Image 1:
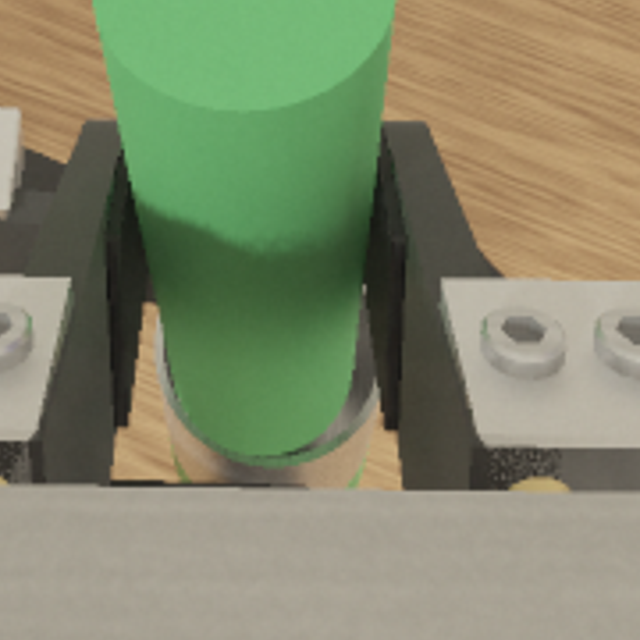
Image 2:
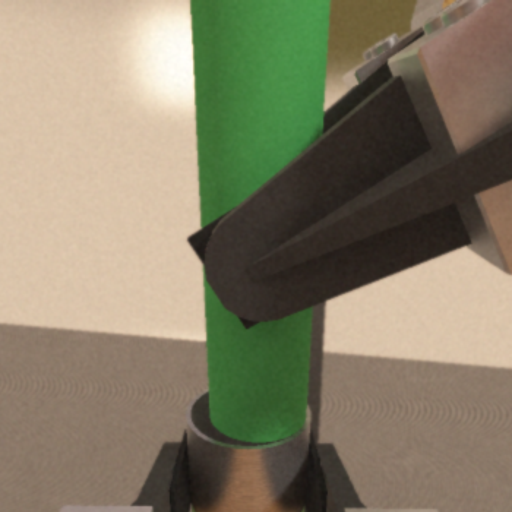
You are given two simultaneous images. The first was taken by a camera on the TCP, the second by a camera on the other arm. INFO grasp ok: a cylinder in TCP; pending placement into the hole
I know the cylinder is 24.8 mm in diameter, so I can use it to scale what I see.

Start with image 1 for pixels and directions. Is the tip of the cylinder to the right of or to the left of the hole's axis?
left
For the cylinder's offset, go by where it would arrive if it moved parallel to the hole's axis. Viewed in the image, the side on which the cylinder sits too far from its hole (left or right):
Left
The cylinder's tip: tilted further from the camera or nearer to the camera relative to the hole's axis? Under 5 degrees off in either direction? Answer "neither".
neither
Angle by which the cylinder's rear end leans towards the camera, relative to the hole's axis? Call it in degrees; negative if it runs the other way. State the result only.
0
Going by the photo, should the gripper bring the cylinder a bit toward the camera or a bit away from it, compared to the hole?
A bit away from the camera, 3 mm.
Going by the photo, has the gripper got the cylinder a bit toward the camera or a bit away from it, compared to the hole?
A bit toward the camera, 3 mm.
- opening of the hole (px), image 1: [271, 342]
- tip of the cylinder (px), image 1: [261, 359]
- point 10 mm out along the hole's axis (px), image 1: [271, 315]
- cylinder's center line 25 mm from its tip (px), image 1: [258, 287]
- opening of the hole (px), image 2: [248, 411]
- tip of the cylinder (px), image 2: [257, 412]
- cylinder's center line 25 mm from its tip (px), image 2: [258, 323]
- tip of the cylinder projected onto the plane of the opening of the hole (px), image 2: [257, 414]
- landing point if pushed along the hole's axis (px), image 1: [261, 360]
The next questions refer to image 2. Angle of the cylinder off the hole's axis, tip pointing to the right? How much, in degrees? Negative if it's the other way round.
0
